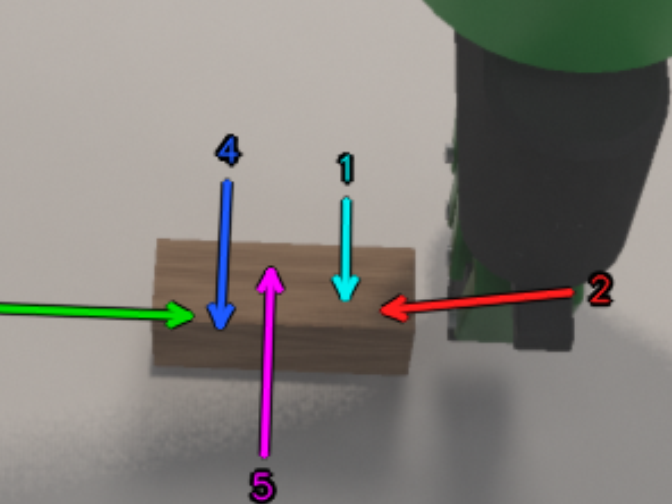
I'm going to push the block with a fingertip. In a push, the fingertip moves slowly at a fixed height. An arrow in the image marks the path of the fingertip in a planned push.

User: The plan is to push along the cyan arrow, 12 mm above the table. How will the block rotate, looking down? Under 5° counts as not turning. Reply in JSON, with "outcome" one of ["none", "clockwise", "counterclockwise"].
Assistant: {"outcome": "clockwise"}
